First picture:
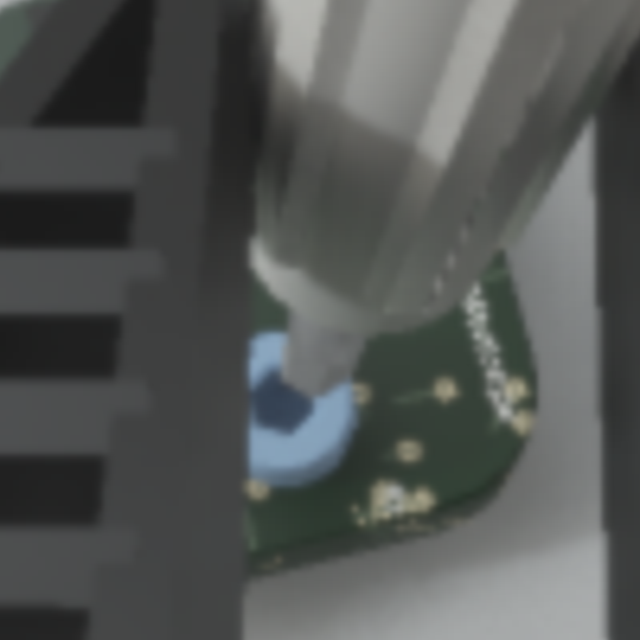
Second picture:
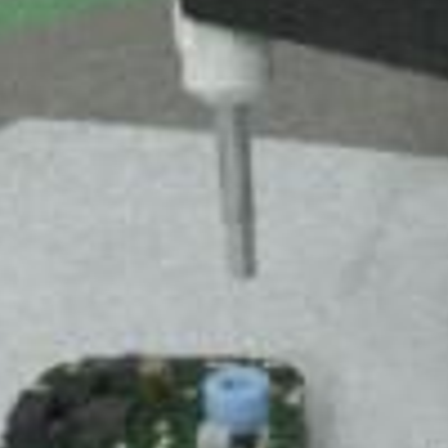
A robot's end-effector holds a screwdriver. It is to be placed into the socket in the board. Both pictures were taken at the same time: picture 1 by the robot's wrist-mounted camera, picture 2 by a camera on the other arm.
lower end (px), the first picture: x=315, y=364
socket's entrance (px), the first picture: x=282, y=400
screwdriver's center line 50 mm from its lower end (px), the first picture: x=401, y=111
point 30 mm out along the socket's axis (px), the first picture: x=267, y=312
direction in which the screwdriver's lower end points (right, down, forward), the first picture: [-0.12, 0.35, 0.93]
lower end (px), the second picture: x=243, y=275
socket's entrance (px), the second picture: x=236, y=381
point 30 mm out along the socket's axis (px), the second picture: x=222, y=236
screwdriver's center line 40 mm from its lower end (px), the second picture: x=227, y=56
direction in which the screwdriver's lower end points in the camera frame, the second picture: [0.06, 0.90, 0.43]
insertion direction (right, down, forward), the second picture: [0.07, 0.84, 0.53]
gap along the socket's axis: 0.021 m
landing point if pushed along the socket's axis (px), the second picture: x=251, y=374
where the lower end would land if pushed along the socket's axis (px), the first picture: x=320, y=419
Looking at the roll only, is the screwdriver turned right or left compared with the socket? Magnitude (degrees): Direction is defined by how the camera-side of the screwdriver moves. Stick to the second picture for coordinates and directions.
left, 15°
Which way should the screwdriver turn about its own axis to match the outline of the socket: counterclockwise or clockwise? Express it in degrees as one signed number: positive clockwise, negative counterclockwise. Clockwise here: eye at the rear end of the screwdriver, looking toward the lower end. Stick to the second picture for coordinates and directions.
-15
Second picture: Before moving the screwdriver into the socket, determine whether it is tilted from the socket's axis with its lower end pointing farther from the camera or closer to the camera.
closer
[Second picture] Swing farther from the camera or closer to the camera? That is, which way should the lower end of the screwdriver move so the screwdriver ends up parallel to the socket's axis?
farther
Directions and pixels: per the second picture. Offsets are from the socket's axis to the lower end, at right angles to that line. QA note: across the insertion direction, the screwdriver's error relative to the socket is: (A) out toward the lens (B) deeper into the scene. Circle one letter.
B
